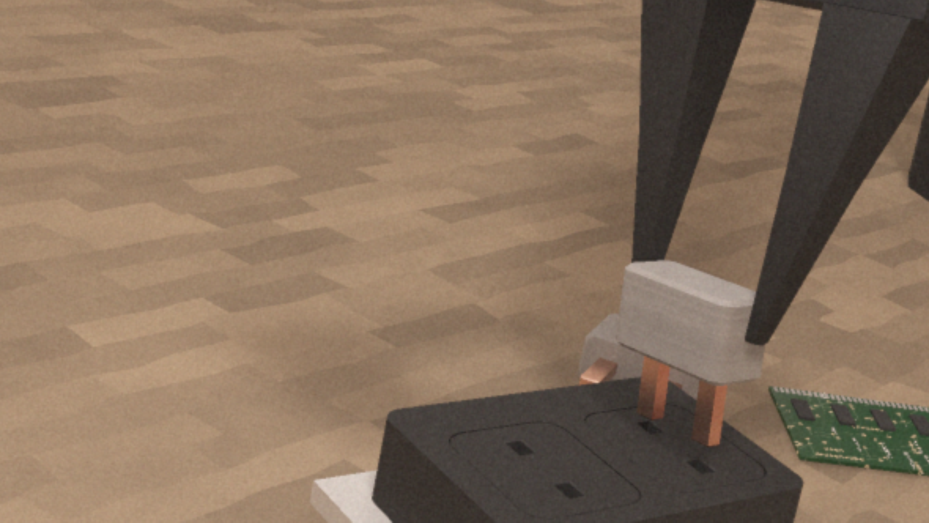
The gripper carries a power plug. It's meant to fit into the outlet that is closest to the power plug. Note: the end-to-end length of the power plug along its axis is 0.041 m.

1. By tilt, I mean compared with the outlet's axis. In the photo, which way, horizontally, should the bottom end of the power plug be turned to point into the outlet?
Left

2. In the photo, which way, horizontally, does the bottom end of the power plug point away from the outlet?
Right

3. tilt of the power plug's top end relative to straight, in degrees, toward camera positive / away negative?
-7°

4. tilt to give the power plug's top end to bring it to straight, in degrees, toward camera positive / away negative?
+7°

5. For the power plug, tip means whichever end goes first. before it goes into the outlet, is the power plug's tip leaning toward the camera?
yes
